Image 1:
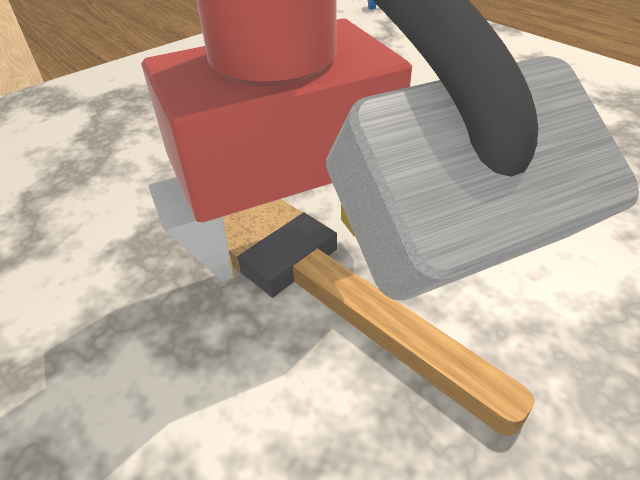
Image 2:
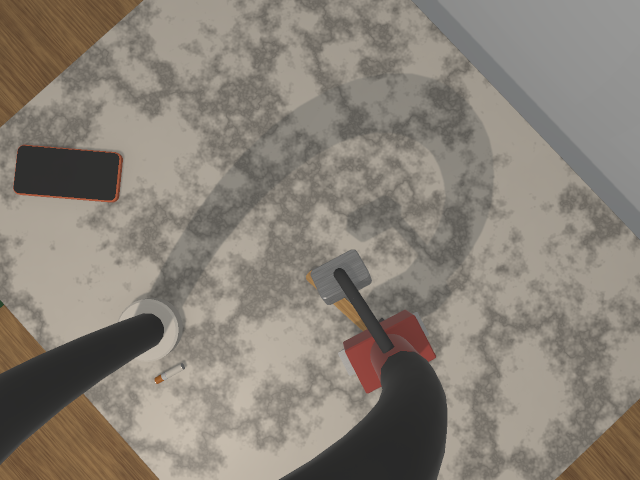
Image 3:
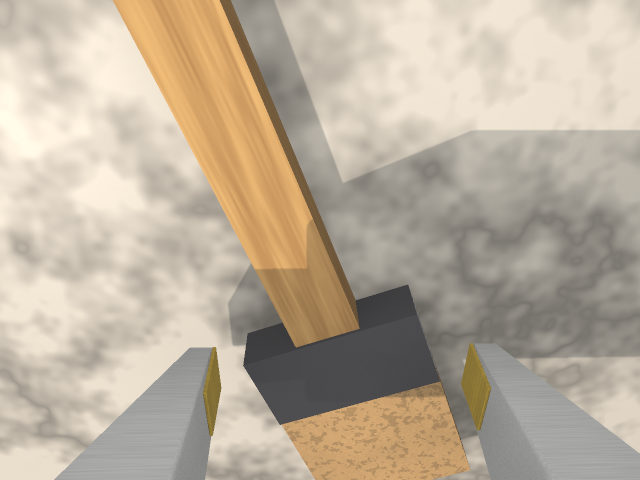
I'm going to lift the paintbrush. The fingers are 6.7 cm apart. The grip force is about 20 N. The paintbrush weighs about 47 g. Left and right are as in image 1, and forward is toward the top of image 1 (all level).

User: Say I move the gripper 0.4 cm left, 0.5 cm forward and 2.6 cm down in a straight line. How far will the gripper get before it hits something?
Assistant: About 1.4 cm
